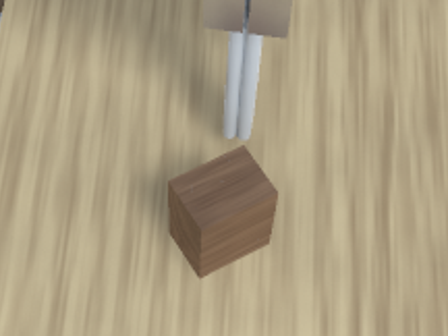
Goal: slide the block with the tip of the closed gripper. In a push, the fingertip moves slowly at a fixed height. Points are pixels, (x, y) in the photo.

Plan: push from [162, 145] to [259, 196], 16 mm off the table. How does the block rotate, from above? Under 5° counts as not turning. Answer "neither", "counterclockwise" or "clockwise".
clockwise
